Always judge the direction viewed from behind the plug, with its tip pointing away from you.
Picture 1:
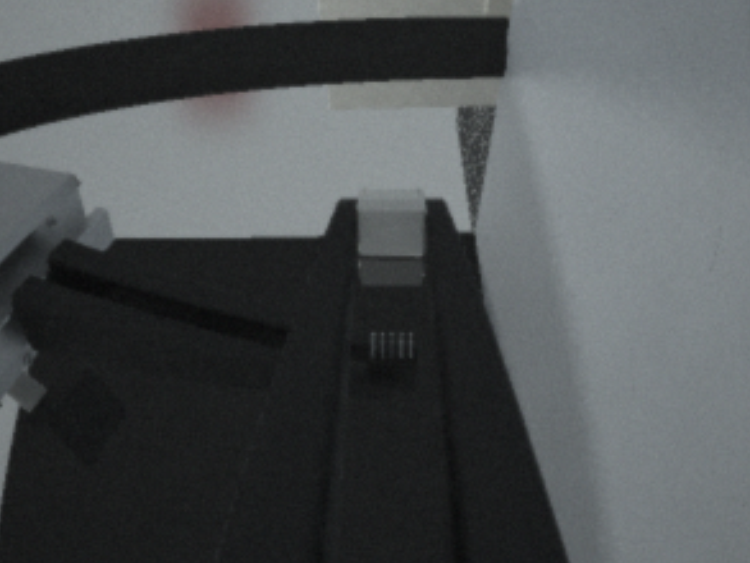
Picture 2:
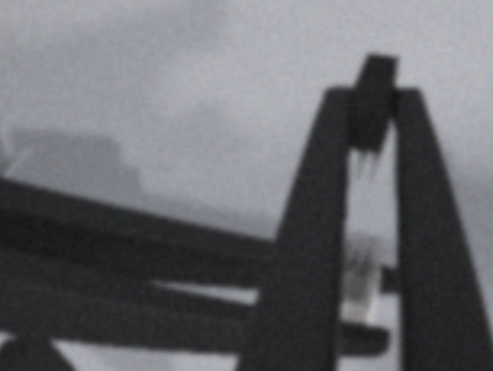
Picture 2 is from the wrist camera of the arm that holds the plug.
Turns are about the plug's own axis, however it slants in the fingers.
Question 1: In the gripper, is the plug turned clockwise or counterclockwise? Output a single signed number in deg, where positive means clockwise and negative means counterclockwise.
10
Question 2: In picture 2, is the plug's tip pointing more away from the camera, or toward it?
Away
